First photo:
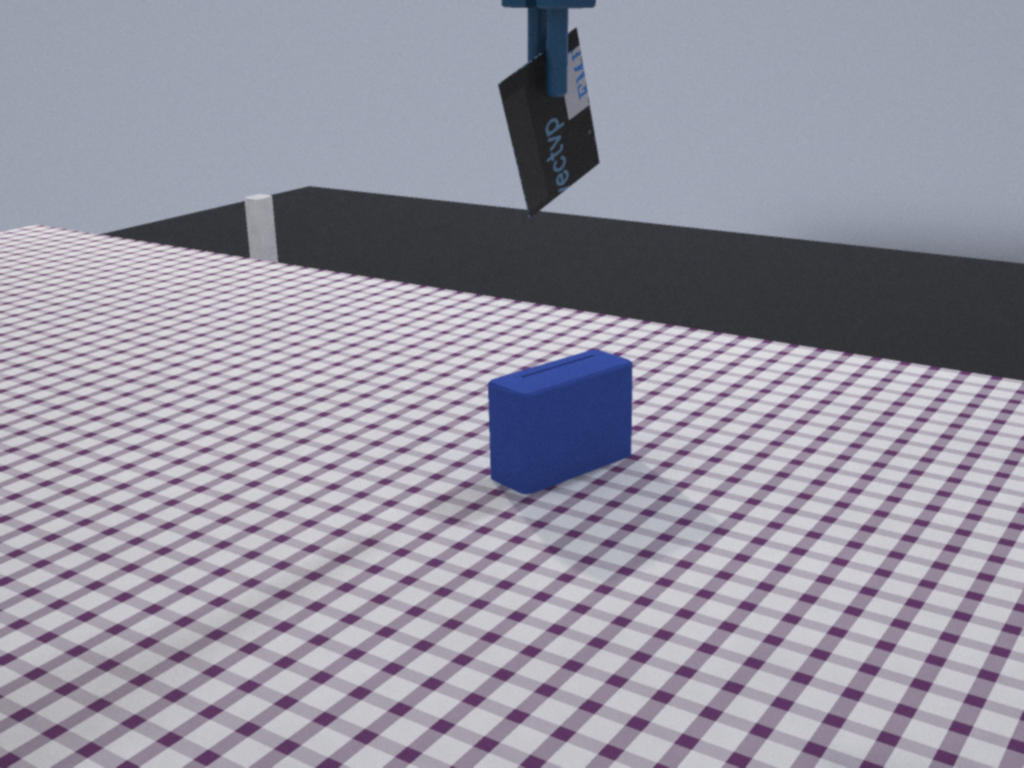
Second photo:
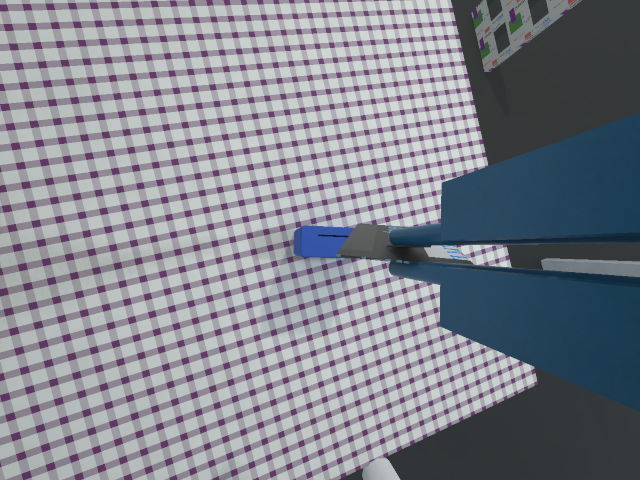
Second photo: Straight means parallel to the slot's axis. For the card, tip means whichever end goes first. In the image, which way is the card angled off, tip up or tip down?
Tip up

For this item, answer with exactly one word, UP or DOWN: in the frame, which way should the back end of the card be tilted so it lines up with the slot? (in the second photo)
UP

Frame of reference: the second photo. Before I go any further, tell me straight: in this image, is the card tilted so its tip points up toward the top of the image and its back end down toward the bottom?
Yes

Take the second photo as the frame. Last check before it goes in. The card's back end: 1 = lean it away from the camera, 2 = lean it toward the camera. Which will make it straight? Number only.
1

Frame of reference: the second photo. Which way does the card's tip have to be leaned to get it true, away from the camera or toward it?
Toward

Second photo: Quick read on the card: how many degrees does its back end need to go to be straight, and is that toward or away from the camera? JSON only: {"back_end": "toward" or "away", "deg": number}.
{"back_end": "away", "deg": 29}

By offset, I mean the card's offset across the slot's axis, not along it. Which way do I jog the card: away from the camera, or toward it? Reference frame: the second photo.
toward

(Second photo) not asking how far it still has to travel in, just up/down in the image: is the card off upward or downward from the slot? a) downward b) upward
b

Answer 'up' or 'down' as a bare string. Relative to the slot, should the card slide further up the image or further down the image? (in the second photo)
down
